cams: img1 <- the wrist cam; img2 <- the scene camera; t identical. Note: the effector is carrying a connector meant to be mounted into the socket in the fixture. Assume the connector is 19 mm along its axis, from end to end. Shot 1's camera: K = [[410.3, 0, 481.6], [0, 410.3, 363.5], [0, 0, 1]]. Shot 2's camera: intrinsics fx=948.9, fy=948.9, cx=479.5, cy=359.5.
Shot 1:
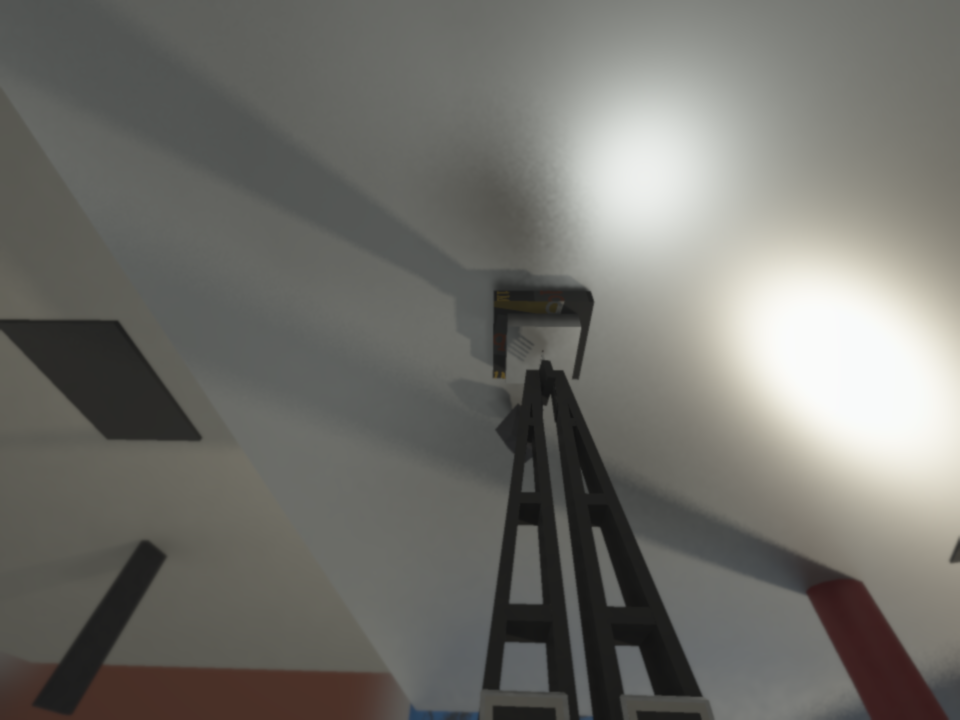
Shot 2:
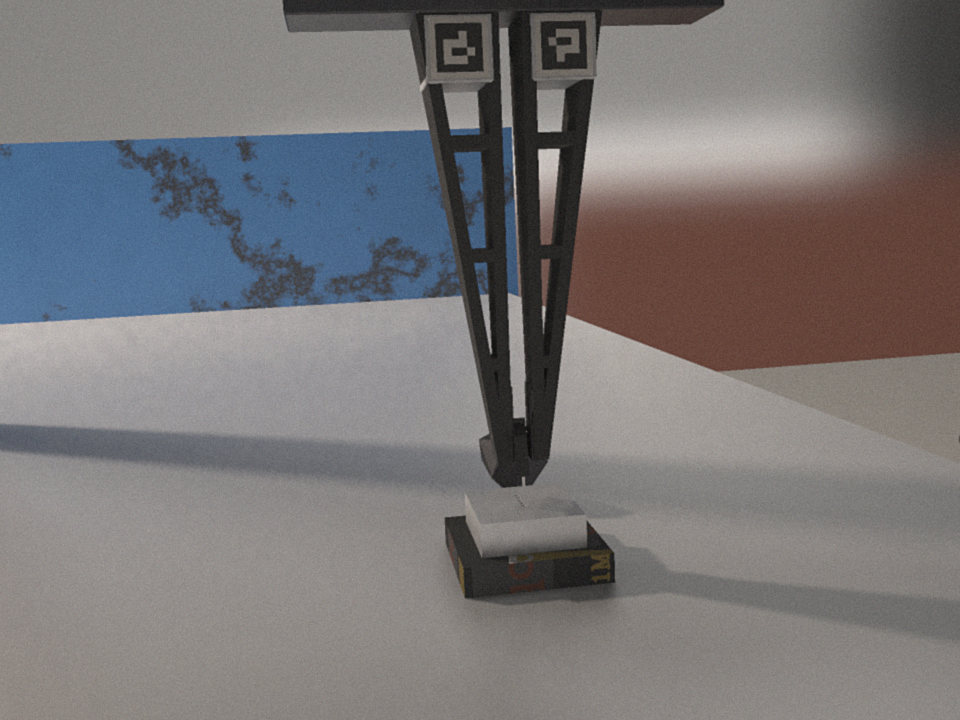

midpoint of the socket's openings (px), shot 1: (541, 360)
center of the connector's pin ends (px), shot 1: (539, 364)
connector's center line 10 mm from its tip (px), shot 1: (543, 378)
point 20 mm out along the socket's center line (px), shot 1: (545, 393)
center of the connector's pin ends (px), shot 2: (524, 488)
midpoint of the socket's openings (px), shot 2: (520, 500)
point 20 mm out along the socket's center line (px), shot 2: (517, 433)
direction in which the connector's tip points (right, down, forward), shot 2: [0.08, 0.95, 0.31]
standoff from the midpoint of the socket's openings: 0.0037 m
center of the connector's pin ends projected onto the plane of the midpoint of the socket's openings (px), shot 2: (524, 500)
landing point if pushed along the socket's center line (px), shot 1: (538, 359)
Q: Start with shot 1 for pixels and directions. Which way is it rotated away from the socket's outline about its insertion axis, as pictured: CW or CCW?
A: CW
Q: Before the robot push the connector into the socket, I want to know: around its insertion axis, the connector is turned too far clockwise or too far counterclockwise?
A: Too far clockwise
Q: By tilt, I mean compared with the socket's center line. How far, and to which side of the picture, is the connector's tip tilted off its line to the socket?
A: 5° to the left
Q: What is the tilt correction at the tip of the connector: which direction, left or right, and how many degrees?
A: Right, 5°
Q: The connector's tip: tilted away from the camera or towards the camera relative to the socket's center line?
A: away
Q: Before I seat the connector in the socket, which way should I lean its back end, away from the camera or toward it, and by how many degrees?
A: Away from the camera, by 8 degrees.
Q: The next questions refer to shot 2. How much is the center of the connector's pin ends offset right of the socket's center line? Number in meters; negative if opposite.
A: 0.0014
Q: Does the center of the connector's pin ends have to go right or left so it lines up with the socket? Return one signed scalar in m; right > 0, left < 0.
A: -0.0014
